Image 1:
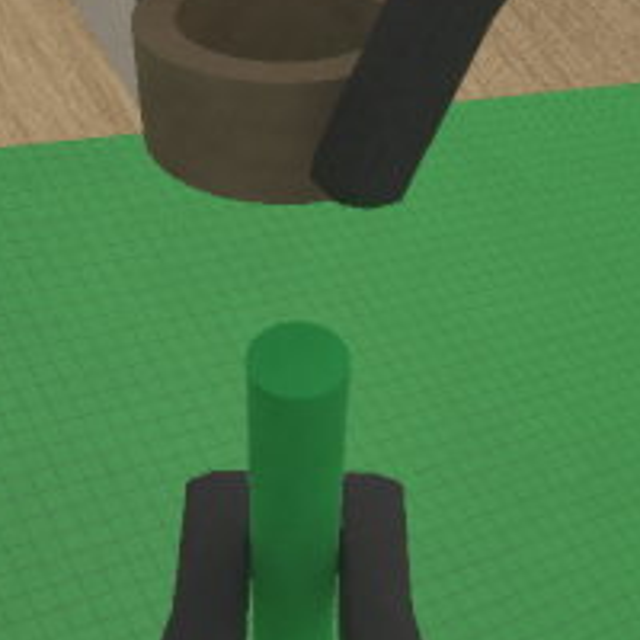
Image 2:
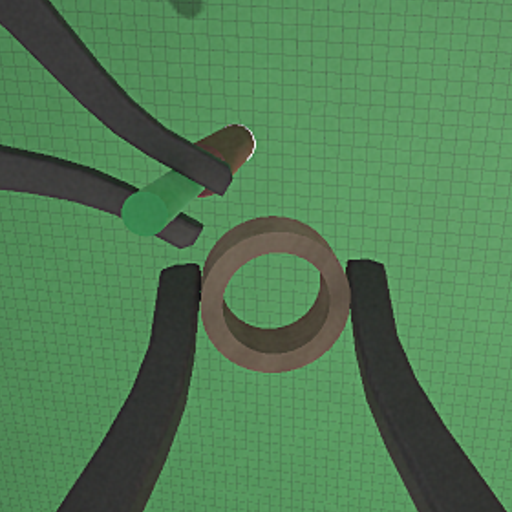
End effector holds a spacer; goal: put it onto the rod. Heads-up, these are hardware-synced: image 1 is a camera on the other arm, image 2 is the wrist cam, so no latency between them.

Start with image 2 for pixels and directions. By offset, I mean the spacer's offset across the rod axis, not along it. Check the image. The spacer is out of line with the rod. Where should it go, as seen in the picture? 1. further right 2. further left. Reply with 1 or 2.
2
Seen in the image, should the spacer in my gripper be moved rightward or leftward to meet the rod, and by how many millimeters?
Leftward, 23.2 mm
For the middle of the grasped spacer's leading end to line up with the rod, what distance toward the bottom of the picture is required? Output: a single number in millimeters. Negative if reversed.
-12.7
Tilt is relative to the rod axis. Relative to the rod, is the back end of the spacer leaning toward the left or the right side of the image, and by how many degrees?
Toward the right side, 9 degrees
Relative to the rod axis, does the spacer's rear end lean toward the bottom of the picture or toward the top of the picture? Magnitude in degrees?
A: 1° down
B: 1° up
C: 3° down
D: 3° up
C
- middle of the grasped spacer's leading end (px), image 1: [285, 133]
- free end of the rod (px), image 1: [298, 359]
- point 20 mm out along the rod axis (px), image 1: [302, 159]
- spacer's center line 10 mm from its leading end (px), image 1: [282, 29]
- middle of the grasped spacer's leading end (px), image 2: [271, 282]
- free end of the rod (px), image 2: [144, 214]
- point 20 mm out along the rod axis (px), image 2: [113, 238]
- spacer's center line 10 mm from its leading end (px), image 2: [276, 301]
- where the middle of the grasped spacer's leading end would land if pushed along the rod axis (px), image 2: [272, 279]
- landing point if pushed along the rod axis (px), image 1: [285, 152]
